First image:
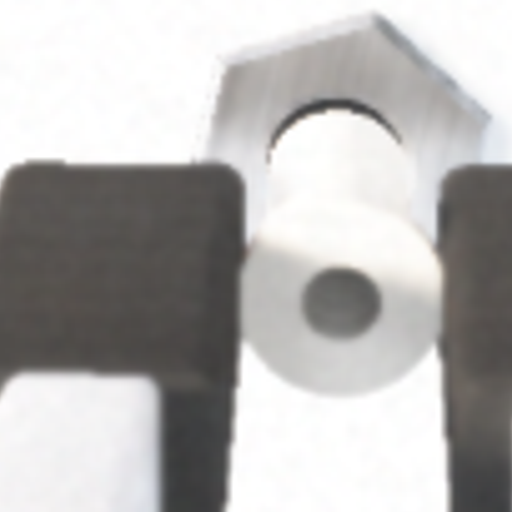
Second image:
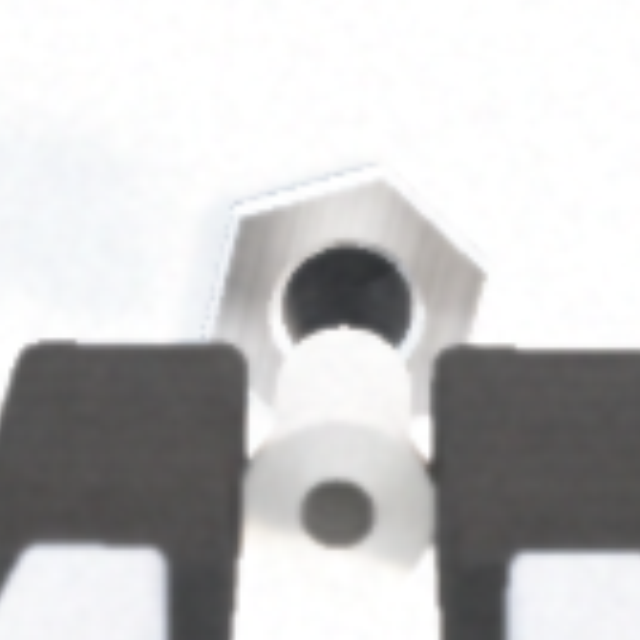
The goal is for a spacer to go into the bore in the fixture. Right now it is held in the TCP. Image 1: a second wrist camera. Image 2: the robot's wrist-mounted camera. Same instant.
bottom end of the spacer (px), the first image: x=338, y=178
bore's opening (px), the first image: x=335, y=167
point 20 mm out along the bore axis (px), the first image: x=335, y=311
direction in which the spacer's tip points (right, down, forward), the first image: [0.01, -0.35, 0.94]
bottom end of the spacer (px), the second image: x=343, y=391
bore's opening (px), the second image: x=346, y=313
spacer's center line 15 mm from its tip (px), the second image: x=338, y=500
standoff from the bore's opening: 7 mm
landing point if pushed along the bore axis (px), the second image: x=344, y=346
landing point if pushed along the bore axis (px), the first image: x=338, y=132

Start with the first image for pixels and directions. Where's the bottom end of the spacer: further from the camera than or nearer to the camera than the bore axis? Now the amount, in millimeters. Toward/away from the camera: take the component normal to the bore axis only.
nearer, 2 mm

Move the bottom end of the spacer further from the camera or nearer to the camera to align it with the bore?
further

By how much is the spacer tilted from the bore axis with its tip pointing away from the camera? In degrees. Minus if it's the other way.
0.0
